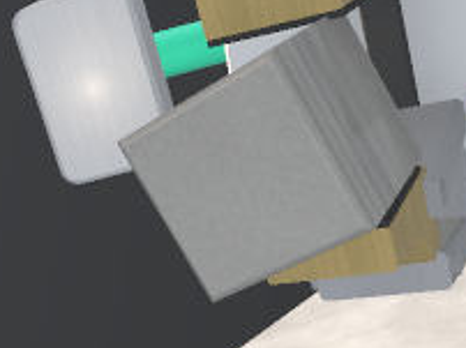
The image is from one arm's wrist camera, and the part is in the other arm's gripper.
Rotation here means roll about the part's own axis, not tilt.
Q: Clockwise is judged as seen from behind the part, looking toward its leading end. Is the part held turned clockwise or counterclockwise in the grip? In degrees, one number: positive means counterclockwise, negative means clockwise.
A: -17
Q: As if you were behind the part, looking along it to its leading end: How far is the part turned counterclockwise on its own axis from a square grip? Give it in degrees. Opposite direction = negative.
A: -17
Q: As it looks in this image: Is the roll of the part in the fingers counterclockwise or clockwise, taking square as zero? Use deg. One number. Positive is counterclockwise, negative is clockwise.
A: 17
